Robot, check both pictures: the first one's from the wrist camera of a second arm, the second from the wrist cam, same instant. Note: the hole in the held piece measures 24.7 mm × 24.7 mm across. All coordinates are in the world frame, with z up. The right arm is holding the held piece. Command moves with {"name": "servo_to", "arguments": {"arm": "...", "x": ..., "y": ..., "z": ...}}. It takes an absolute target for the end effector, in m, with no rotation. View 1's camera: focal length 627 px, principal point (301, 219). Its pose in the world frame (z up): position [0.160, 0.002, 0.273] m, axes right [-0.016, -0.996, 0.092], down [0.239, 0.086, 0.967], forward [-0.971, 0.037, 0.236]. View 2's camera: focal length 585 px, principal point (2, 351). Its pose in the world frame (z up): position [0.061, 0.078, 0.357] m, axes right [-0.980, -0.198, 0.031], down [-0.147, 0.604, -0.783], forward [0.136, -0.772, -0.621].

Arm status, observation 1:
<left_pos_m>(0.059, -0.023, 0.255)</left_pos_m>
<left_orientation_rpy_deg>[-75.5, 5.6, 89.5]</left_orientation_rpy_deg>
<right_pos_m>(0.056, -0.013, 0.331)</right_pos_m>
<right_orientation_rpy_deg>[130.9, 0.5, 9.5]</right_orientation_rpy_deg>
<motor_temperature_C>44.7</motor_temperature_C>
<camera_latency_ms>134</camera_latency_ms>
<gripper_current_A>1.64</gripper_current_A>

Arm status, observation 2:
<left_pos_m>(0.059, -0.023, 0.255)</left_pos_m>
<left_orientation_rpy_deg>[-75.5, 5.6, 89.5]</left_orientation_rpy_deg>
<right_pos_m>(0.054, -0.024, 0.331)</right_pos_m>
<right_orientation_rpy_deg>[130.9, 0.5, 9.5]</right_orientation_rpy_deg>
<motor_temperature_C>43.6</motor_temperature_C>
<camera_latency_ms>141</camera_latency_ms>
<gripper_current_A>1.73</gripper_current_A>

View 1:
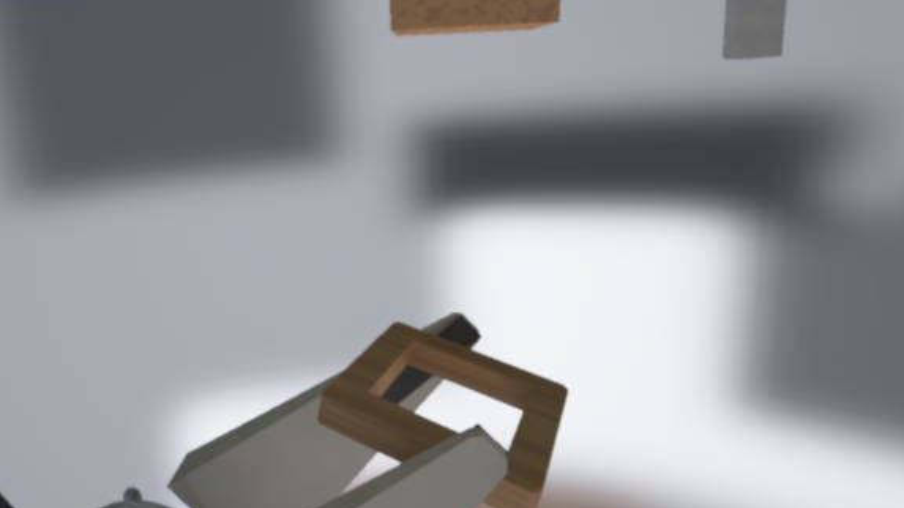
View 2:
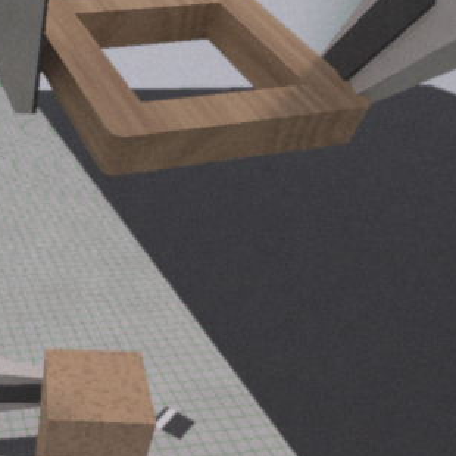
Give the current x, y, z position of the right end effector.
(0.054, -0.024, 0.331)
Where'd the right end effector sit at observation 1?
(0.056, -0.013, 0.331)
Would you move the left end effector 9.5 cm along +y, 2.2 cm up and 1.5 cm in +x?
{"name": "servo_to", "arguments": {"arm": "left", "x": 0.074, "y": 0.072, "z": 0.277}}
